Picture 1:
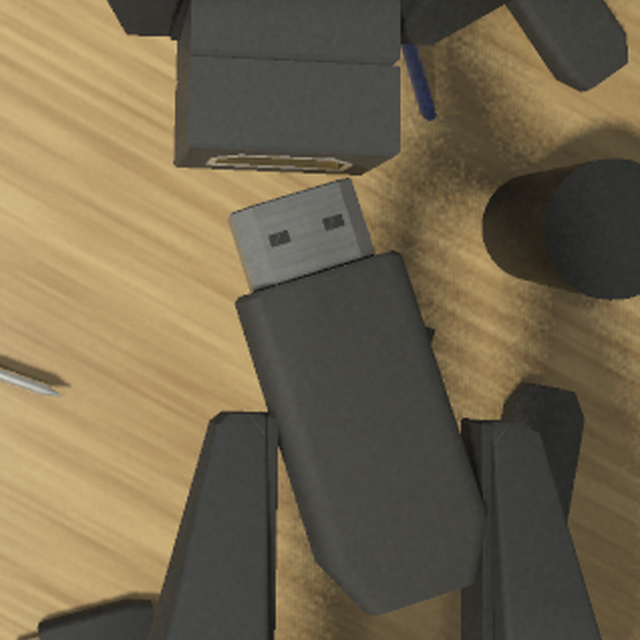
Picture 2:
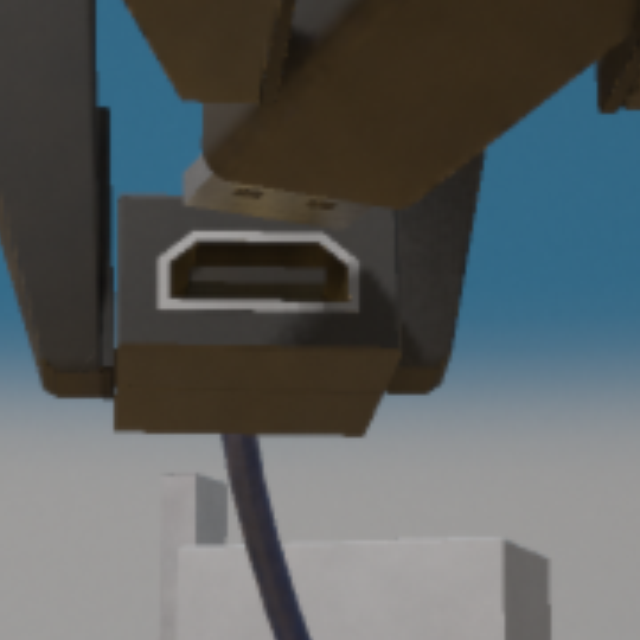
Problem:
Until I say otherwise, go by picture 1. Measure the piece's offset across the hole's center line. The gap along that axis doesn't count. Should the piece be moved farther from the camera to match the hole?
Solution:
Yes

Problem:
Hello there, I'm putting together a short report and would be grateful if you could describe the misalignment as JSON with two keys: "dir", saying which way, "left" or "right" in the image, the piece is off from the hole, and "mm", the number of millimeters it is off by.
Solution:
{"dir": "right", "mm": 1.1}

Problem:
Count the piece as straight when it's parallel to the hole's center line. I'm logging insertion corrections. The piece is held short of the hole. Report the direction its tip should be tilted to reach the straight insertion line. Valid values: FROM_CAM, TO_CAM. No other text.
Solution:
FROM_CAM

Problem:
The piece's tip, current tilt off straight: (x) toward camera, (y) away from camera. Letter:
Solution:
x

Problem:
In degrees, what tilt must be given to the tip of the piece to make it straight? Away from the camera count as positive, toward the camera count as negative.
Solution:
+5°

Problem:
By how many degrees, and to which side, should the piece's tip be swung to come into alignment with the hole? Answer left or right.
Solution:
18 degrees, right
